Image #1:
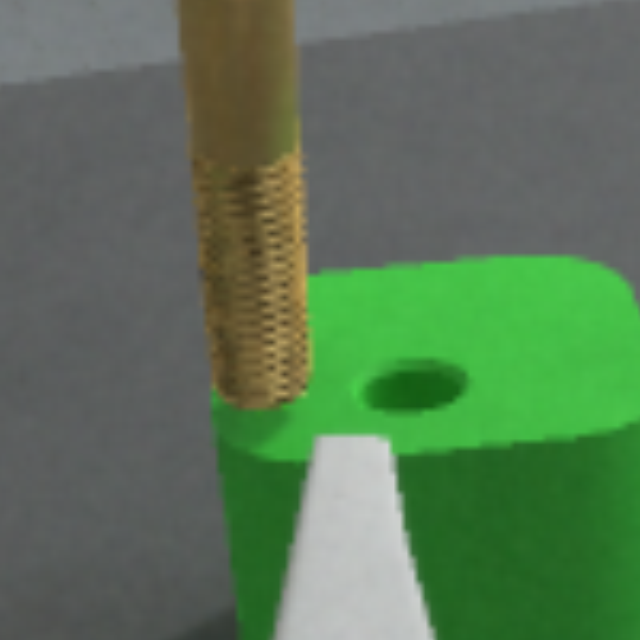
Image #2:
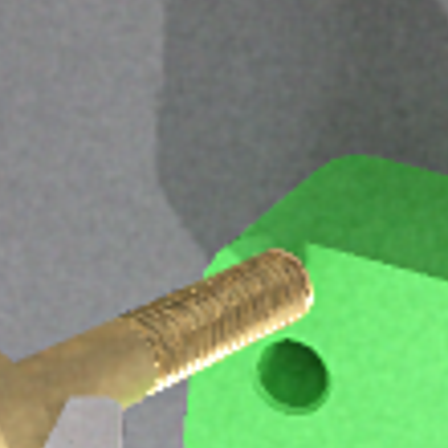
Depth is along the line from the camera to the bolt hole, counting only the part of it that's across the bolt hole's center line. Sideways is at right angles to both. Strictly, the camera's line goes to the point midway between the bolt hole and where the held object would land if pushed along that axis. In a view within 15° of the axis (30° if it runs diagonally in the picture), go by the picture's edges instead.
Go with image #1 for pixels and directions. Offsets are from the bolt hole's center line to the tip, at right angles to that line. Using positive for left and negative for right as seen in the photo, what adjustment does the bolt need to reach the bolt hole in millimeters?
-14.7 mm
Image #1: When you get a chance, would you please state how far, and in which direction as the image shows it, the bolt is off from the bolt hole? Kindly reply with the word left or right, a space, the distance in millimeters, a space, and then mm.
left 14.7 mm
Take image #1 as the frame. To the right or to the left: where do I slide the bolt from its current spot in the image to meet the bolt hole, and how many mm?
To the right, 14.7 mm
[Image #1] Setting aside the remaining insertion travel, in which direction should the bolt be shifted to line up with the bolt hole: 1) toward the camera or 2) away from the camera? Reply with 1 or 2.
2
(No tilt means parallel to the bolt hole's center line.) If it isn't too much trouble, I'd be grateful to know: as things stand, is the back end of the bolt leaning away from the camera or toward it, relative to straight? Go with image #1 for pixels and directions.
Toward
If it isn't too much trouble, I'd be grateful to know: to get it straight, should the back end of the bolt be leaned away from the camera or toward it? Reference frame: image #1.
Away
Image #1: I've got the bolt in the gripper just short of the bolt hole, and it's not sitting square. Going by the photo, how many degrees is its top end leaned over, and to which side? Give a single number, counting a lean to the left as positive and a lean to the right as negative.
-3°
